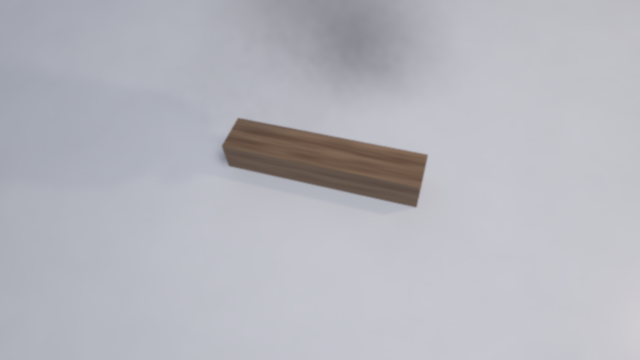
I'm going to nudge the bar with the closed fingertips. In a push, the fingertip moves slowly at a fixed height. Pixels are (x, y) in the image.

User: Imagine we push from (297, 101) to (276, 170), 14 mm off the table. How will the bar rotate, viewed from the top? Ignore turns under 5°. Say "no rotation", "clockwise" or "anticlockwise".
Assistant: anticlockwise
